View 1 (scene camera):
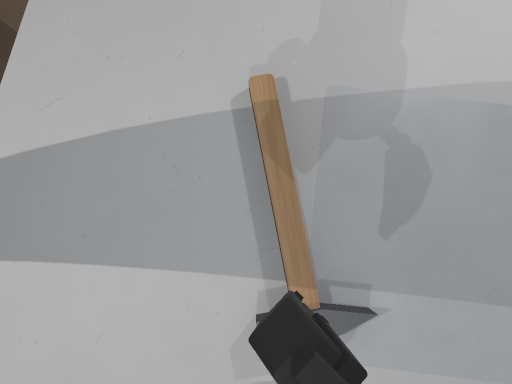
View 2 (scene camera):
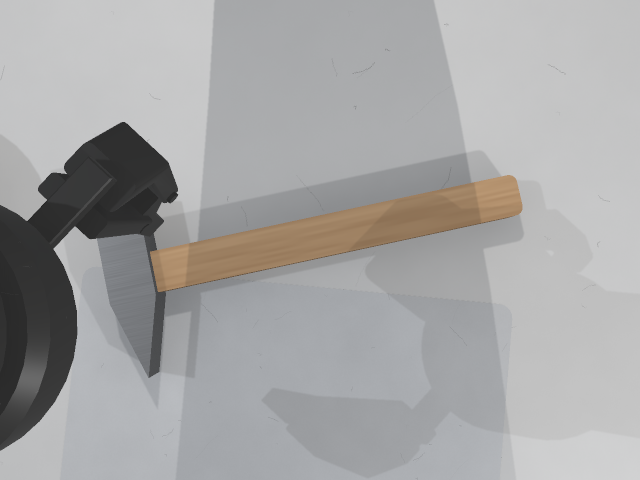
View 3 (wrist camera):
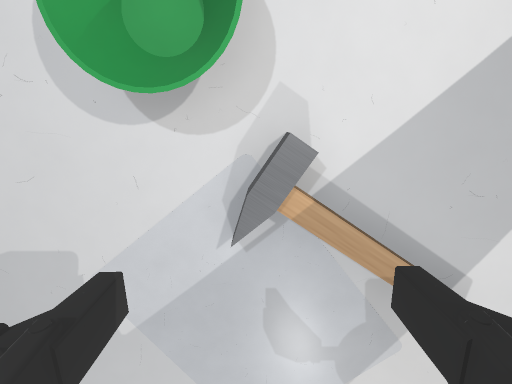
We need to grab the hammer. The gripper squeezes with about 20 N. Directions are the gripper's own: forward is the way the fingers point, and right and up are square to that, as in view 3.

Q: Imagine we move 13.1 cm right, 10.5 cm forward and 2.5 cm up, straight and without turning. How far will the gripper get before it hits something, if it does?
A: All the way

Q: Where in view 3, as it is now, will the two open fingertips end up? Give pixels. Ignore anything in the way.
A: (368, 172) and (504, 169)

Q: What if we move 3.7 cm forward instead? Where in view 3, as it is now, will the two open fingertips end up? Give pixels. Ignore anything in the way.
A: (160, 248) and (356, 244)

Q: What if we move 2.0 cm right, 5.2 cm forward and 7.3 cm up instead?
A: (194, 99) and (395, 94)

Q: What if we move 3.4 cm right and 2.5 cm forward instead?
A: (225, 258) and (439, 253)

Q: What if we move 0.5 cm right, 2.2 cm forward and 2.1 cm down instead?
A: (164, 303) and (374, 299)
